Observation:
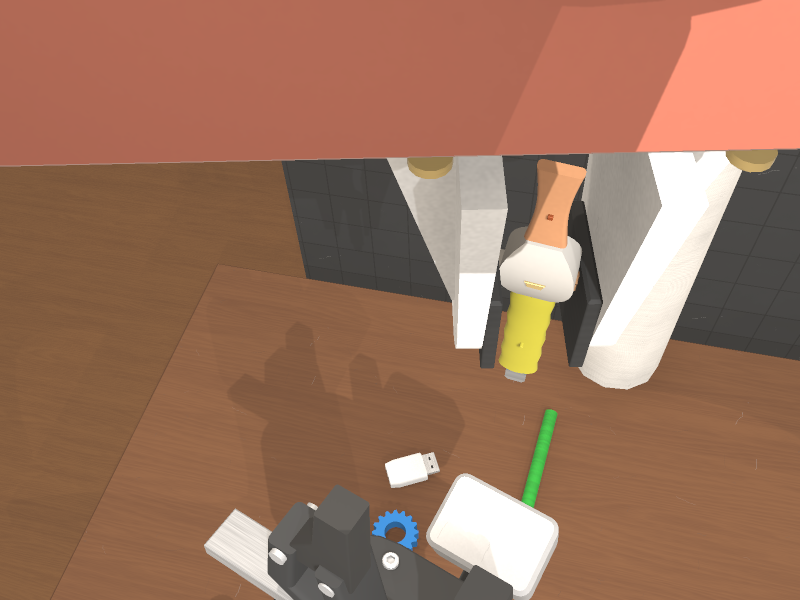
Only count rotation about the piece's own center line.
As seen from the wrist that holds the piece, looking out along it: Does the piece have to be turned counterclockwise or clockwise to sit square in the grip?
Counterclockwise
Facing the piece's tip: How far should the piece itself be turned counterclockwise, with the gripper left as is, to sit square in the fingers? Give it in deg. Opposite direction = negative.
-18
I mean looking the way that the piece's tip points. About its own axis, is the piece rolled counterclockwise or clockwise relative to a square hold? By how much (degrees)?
18 degrees clockwise
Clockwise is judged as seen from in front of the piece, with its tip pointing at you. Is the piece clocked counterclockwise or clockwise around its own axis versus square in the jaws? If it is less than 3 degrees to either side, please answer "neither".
Counterclockwise
